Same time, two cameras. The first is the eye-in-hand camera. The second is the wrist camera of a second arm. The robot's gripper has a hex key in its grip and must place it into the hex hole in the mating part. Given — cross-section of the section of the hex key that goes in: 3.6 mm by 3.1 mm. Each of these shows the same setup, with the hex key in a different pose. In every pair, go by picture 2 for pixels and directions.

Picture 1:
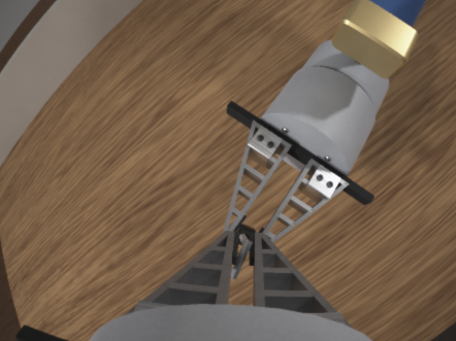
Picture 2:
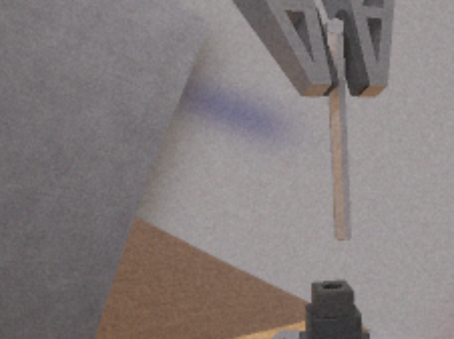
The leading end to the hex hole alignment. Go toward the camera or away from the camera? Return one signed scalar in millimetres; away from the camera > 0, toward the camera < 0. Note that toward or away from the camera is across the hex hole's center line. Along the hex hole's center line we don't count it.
+0.6
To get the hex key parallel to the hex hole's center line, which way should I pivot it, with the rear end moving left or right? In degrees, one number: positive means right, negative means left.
+1
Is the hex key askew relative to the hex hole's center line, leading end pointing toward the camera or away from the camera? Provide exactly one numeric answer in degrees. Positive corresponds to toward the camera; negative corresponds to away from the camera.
-3
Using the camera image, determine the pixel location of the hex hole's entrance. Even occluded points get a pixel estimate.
(332, 285)

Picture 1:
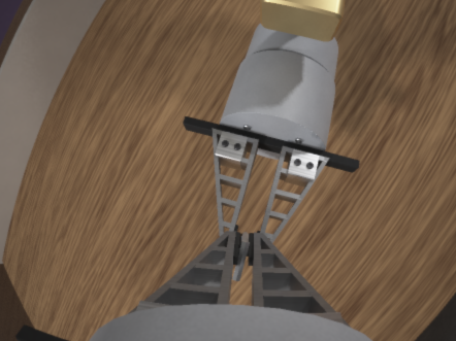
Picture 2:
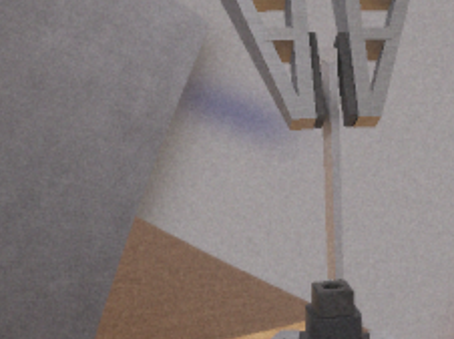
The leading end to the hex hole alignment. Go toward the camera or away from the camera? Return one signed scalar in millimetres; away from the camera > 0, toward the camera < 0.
+8.2
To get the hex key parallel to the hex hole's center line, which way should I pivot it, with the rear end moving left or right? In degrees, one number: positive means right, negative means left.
0
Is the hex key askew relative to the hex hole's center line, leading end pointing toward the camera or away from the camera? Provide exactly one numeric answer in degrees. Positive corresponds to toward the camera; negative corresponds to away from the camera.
-1
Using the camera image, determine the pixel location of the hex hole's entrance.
(332, 285)
